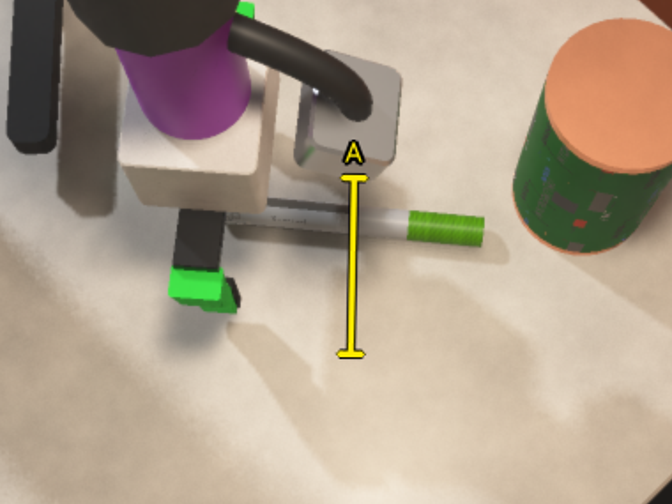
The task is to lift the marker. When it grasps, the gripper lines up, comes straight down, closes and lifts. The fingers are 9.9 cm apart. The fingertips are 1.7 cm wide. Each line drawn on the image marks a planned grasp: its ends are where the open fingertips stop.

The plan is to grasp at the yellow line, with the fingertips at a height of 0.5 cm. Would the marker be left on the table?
No.
